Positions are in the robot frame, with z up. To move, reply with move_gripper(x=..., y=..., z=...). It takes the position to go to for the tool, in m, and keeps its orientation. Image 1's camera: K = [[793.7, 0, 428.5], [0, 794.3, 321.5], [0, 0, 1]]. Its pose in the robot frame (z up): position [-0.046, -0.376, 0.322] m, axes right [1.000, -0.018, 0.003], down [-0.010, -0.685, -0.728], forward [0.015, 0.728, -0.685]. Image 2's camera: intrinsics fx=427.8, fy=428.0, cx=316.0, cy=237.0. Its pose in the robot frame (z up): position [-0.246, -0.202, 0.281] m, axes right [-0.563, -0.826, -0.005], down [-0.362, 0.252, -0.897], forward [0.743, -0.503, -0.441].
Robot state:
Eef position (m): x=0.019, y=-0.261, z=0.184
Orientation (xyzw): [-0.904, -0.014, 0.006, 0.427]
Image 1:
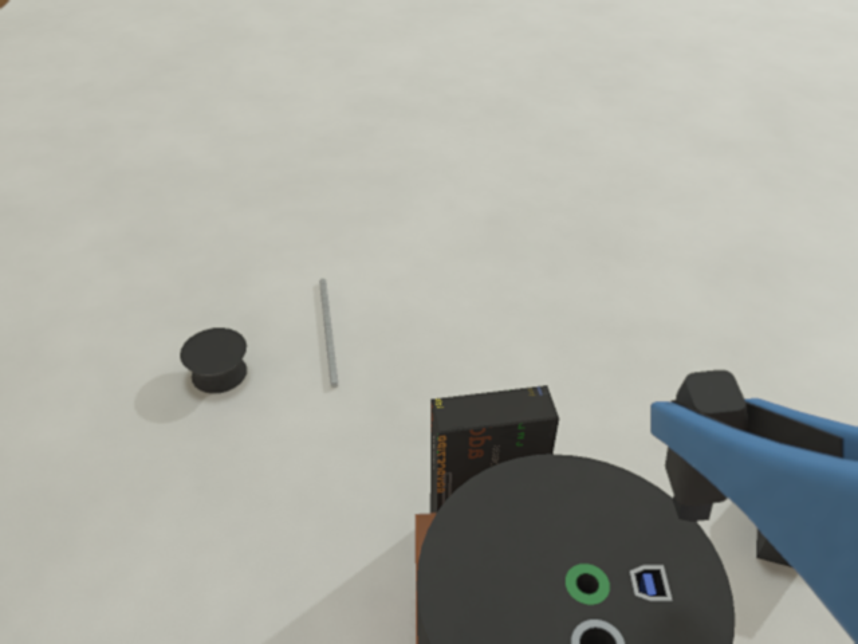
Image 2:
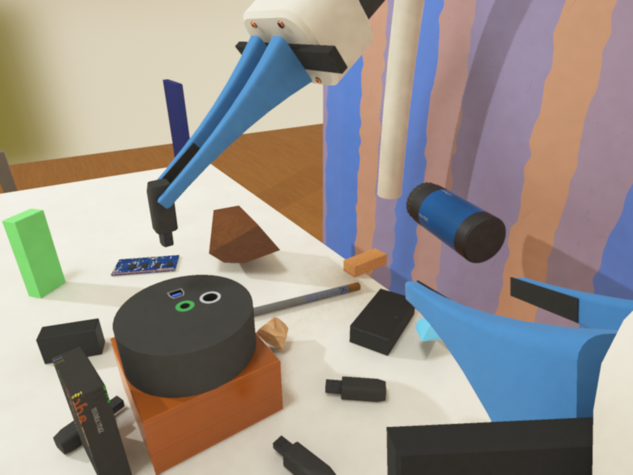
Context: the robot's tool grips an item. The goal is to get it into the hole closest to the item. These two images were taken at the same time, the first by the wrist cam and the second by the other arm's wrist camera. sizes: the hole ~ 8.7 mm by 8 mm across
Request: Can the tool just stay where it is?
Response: move_gripper(x=0.019, y=-0.261, z=0.184)
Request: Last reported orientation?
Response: [-0.904, -0.014, 0.006, 0.427]
